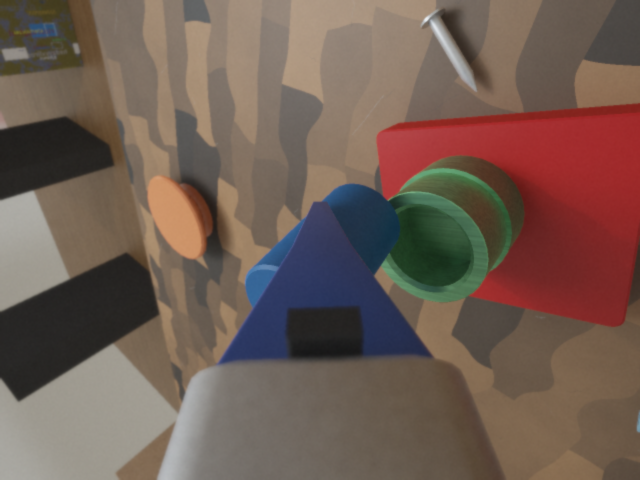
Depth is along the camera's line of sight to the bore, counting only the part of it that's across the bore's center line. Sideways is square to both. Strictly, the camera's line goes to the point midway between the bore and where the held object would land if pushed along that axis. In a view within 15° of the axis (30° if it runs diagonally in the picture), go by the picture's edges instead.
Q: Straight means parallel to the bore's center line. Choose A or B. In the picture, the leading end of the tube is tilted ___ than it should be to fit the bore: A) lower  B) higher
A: B
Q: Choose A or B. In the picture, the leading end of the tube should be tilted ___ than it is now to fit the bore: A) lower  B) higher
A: A
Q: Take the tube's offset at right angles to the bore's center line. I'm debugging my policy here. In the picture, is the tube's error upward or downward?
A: Upward
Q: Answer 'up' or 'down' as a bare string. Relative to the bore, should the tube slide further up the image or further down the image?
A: down
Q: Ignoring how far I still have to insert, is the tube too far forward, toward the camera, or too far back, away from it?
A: It's too far back.
